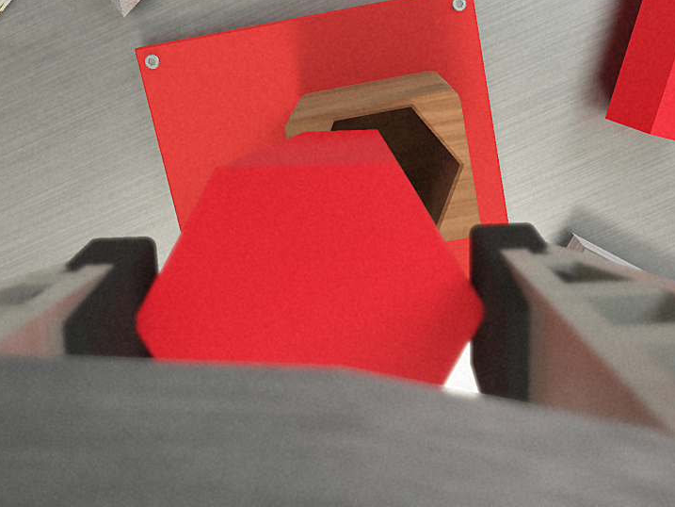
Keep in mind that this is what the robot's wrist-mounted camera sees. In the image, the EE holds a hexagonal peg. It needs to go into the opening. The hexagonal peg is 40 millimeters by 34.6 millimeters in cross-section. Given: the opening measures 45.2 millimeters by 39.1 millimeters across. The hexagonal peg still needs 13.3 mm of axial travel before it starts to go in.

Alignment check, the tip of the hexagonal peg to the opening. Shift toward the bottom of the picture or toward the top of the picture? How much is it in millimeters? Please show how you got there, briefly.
Leading end at (342, 193), opening at (384, 179)
Gap along the axis ≈ 13.3 mm
Pushed straight in, it lands at (343, 181)
Its miss has a component of 1.8 px toward the bottom of the picture
Scale that way ≈ 3.32 px/mm
Offset = 1.8 / 3.32 = 0.5 mm
Final answer: 0.5 mm up

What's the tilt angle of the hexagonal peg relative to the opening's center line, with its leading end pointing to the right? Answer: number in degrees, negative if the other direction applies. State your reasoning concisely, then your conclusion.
Leading end at (342, 193)
50 mm back along its center line: (335, 221)
If it were straight, that would be at (339, 256)
The difference has a component of 2.8 px to the left
At about 4.79 px/mm, that's 2.8 / 4.79 = 0.6 mm
Its tail end leans asin(0.6 / 50) = 1° that way, so its leading end points to the right
Final answer: +1

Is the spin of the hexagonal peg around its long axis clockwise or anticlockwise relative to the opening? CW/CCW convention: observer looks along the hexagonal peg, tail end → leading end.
Clockwise

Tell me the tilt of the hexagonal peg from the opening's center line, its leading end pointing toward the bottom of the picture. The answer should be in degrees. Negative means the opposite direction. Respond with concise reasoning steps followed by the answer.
Leading end at (342, 193)
50 mm back along its center line: (335, 221)
If it were straight, that would be at (339, 256)
The difference has a component of 34.7 px toward the top of the picture
At about 4.56 px/mm, that's 34.7 / 4.56 = 7.6 mm
Its tail end leans asin(7.6 / 50) = 9° that way, so its leading end points toward the bottom of the picture
Final answer: +9
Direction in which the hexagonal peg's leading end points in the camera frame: [-0.03, -0.05, 1.00]
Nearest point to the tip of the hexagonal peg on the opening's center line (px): (386, 191)
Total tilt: 9°
